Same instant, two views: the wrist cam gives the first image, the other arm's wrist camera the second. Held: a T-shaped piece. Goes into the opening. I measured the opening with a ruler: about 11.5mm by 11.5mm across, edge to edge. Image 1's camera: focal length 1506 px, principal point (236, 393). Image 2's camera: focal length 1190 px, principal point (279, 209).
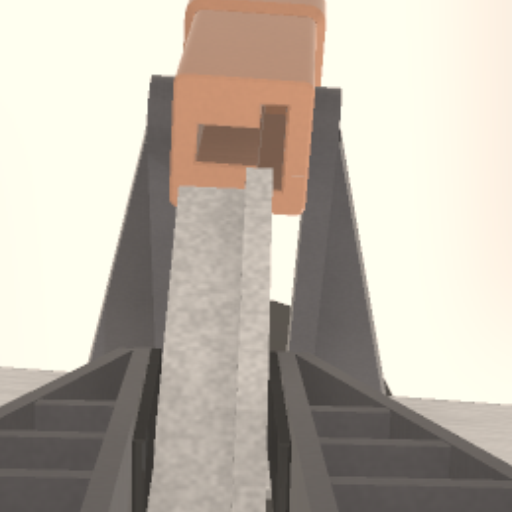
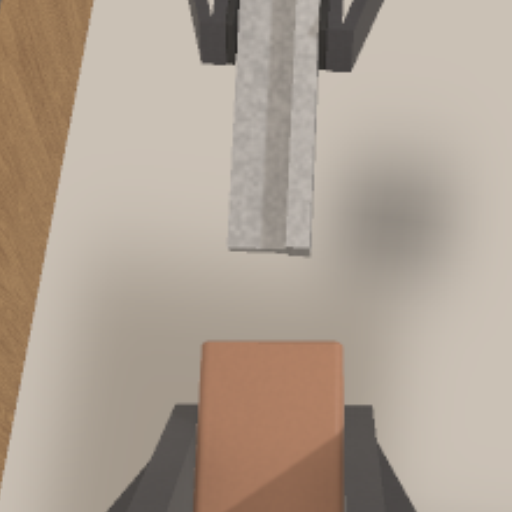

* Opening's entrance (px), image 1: (240, 146)
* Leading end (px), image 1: (224, 204)
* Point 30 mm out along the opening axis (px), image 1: (227, 230)
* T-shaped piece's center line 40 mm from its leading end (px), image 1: (210, 439)
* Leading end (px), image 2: (269, 250)
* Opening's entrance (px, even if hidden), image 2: (275, 362)
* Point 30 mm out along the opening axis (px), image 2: (280, 164)
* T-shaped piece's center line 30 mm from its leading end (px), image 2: (278, 40)
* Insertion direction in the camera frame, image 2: [-0.02, 0.90, -0.43]
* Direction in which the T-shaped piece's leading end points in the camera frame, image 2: [-0.04, 0.99, -0.14]
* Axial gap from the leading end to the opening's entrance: 15.3 mm
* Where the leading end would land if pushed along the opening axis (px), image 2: (266, 356)
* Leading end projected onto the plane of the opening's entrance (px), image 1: (231, 163)

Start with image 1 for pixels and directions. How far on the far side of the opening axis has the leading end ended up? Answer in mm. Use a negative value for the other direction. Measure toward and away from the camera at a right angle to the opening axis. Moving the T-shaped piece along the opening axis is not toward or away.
+2.5

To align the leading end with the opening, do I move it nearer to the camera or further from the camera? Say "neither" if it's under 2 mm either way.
Nearer

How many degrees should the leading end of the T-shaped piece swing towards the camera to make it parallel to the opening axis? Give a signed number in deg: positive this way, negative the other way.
-17

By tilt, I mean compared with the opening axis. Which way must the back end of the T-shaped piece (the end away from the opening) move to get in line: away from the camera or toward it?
Toward it

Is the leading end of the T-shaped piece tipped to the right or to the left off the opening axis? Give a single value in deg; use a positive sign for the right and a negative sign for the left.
-4

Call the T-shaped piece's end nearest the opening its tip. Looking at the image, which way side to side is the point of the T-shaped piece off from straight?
Left

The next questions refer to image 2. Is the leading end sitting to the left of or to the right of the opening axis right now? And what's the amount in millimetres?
Left, 1.2 mm

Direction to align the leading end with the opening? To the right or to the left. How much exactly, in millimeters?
Right, 1.2 mm
